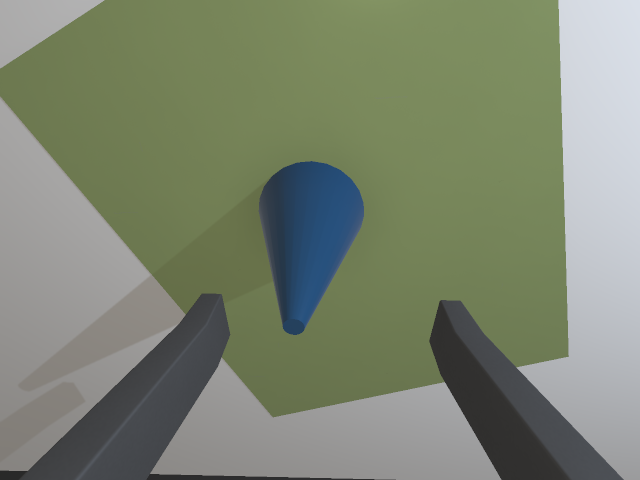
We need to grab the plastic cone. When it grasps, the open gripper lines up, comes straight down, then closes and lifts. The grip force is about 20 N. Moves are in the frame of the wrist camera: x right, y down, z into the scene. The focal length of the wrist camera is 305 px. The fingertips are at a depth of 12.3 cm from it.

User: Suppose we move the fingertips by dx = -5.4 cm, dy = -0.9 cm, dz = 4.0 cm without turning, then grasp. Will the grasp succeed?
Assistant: No

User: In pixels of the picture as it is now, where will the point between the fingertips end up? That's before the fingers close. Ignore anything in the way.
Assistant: (226, 283)
